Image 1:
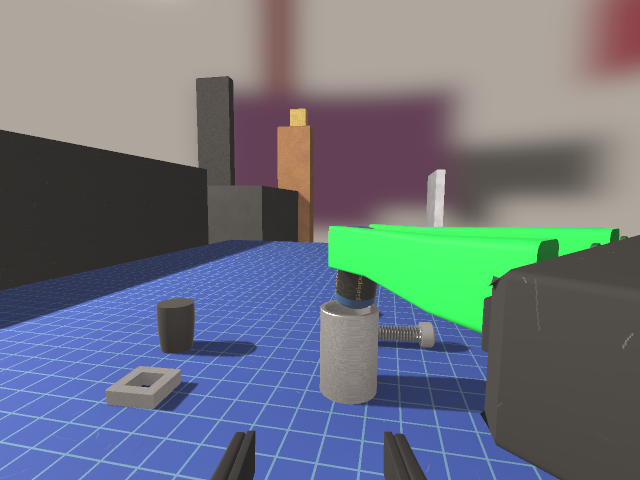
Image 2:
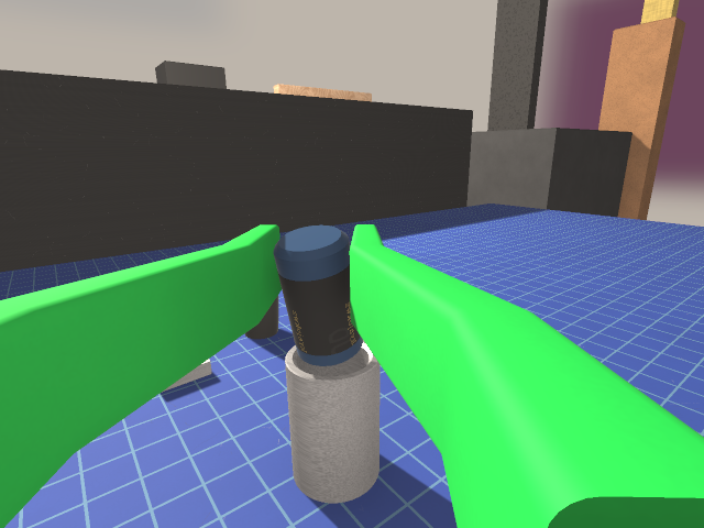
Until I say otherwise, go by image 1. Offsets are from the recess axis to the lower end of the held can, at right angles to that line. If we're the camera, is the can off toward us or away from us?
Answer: toward us
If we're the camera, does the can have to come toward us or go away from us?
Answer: away from us
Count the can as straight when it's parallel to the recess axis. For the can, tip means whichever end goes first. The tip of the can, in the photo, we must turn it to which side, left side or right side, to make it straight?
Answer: right
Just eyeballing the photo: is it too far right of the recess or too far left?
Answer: It's too far right.
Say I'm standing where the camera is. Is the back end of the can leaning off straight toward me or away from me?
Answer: Toward
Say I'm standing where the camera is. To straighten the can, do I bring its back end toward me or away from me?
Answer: Away
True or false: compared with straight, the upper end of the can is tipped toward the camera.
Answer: True
